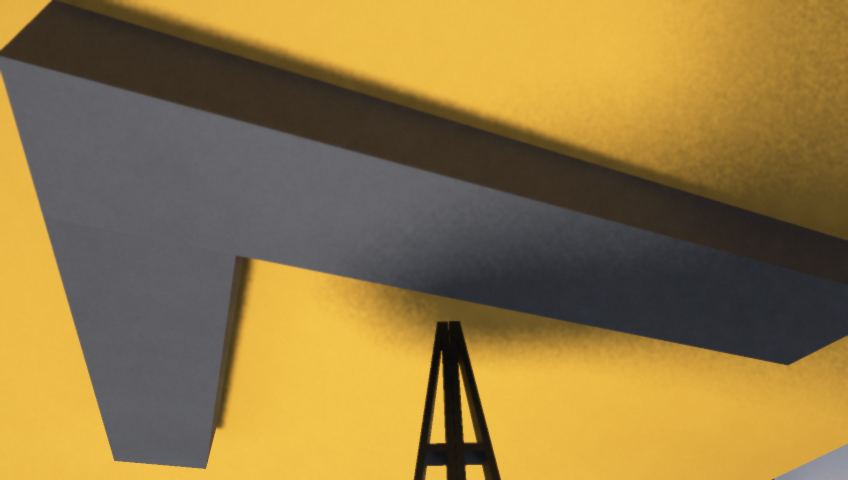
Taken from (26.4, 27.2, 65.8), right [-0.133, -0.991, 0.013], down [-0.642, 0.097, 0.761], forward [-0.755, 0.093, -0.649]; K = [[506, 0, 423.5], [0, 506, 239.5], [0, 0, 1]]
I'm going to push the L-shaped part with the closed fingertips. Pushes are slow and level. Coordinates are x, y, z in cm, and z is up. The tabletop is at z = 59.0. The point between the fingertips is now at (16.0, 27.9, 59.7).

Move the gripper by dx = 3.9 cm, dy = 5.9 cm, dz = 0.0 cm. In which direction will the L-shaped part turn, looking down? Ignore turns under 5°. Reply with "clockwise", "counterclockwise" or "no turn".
no turn
